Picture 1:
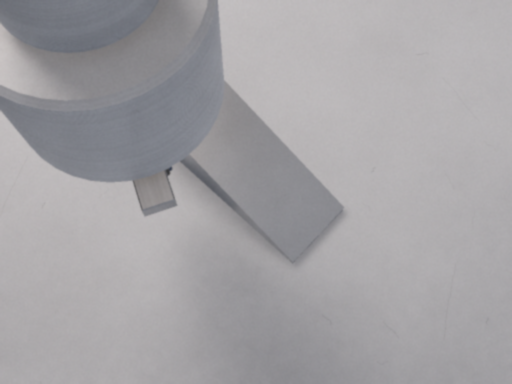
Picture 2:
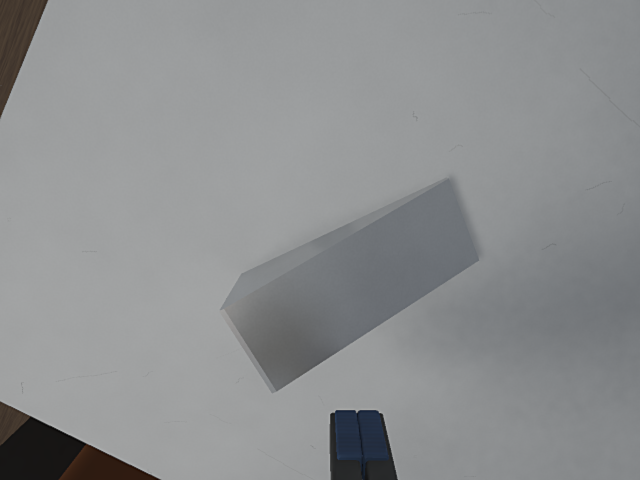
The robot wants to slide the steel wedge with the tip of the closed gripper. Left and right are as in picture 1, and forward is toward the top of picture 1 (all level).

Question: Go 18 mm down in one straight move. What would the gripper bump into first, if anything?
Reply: Nothing
